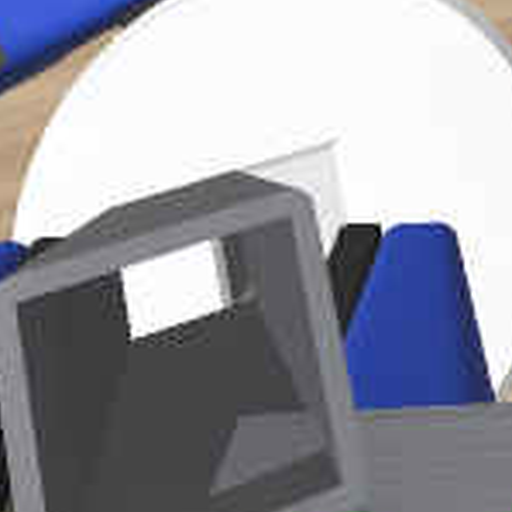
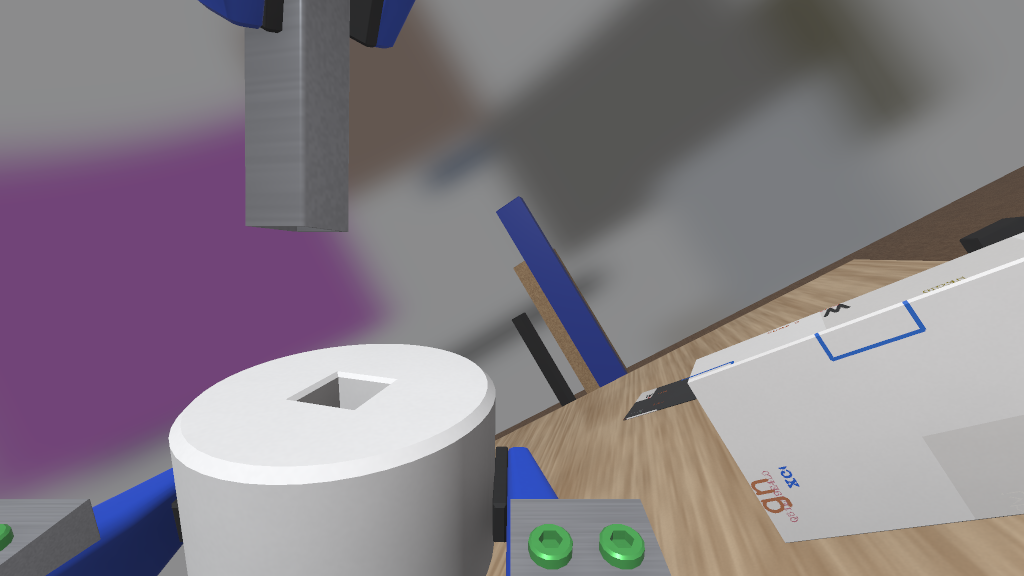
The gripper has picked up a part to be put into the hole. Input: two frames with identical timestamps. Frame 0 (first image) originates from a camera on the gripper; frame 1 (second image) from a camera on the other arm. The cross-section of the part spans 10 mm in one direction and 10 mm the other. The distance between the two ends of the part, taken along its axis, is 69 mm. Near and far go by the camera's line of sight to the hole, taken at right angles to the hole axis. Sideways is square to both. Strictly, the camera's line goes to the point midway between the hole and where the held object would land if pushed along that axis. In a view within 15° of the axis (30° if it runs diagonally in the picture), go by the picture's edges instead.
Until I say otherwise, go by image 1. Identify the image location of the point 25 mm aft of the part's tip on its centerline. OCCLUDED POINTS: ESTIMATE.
[182, 285]
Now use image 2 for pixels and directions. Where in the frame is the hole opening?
[344, 388]
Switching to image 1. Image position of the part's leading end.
[183, 258]
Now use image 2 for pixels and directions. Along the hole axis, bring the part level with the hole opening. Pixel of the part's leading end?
[312, 399]
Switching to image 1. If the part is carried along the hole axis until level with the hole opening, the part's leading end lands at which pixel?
[221, 220]
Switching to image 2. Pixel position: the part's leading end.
[299, 229]
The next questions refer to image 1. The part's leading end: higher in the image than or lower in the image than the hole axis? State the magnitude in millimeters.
0.8 mm higher
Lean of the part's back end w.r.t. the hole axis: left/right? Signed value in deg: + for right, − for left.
6.6
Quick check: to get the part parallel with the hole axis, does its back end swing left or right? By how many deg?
6.6 degrees left
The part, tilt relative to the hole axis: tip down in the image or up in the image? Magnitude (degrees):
3.2 degrees down
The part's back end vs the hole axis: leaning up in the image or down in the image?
Up
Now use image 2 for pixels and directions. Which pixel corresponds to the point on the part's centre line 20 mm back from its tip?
[299, 90]
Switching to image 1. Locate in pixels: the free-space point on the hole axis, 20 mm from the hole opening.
[267, 256]
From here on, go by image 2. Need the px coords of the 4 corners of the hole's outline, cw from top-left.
[292, 398], [338, 373], [391, 380], [353, 407]
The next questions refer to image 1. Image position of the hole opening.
[283, 228]
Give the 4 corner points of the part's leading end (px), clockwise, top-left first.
[98, 211], [240, 167], [266, 305], [122, 355]
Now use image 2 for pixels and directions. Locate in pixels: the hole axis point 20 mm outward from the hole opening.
[338, 271]
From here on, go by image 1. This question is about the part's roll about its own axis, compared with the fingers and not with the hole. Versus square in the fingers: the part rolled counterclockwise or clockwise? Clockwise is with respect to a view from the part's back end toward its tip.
Counterclockwise
